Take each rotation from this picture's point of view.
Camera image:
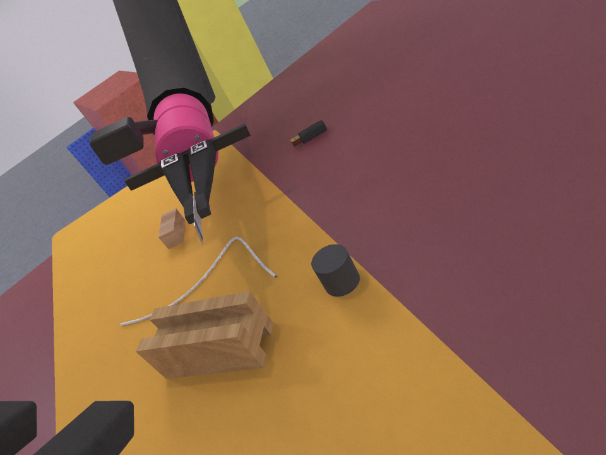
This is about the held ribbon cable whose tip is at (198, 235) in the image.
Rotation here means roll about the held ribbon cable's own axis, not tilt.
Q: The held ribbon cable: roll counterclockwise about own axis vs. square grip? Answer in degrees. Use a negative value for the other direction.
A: -8
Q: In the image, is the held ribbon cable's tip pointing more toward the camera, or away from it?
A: toward
